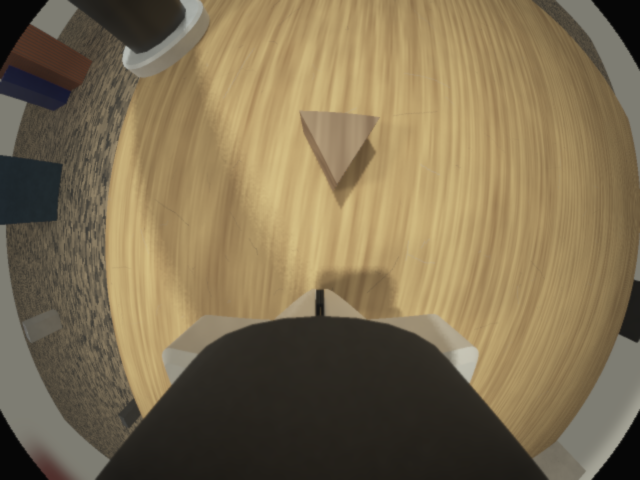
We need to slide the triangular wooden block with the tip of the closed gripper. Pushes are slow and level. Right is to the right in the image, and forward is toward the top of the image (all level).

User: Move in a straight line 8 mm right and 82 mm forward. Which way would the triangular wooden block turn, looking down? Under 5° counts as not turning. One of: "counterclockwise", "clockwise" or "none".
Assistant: none

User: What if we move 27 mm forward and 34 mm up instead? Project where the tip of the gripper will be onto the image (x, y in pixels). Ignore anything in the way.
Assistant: [320, 272]

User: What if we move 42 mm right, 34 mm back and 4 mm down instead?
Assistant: [381, 343]
